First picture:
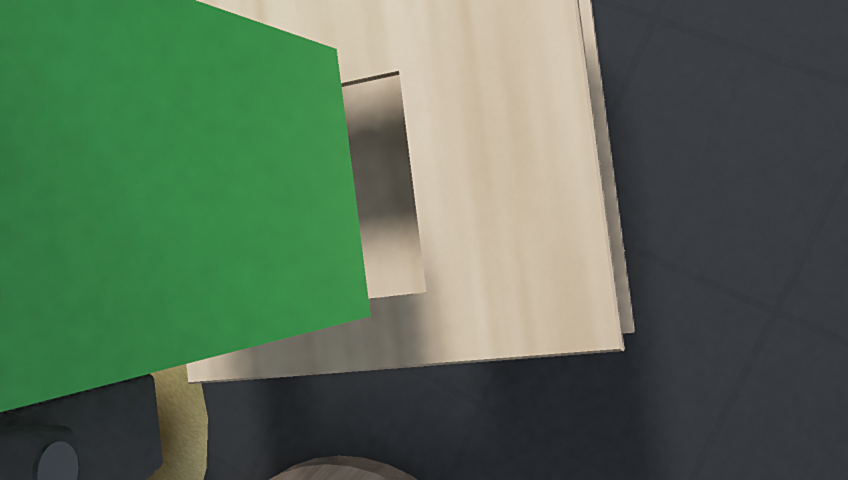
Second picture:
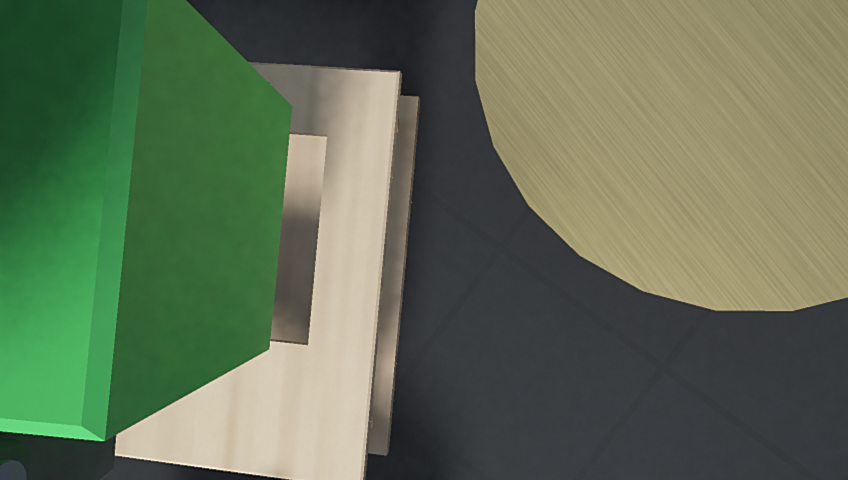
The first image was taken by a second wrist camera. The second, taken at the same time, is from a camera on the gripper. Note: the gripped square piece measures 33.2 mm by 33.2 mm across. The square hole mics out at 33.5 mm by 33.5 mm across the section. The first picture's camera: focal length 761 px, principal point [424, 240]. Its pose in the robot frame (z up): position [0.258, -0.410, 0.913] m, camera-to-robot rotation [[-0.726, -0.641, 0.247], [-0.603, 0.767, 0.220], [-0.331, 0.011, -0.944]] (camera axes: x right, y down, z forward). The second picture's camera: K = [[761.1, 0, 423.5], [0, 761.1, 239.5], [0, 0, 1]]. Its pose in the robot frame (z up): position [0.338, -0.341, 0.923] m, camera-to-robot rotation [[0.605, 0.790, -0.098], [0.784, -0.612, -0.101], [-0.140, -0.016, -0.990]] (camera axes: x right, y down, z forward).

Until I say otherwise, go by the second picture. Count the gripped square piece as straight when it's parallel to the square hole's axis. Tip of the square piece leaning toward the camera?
No
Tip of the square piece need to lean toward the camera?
Yes
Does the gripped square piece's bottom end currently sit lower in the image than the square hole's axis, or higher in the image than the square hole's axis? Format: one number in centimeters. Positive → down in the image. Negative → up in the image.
-0.14
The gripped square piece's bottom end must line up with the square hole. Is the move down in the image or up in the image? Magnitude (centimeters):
Down, 0.14 cm
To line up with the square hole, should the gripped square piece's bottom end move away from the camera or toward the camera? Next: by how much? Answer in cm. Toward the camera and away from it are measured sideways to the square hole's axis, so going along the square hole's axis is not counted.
Toward, 0.02 cm
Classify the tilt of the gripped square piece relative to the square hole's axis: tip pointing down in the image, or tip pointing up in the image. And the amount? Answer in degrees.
Down, 0.7°
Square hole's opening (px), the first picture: [313, 197]
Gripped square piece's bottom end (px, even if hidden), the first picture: [253, 201]
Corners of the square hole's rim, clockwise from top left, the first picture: [210, 111], [399, 70], [426, 292], [234, 313]
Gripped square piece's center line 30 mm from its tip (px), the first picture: [58, 199]
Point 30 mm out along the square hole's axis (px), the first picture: [195, 186]
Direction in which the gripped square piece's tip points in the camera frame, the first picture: [0.44, -0.04, 0.90]
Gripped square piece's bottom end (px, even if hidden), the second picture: [163, 217]
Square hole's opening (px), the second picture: [217, 230]
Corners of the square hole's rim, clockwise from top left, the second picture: [130, 120], [327, 134], [308, 345], [111, 323]
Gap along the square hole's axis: 1.80 cm
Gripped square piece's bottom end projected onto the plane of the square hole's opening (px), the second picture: [216, 222]
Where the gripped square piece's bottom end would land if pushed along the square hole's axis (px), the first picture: [315, 205]
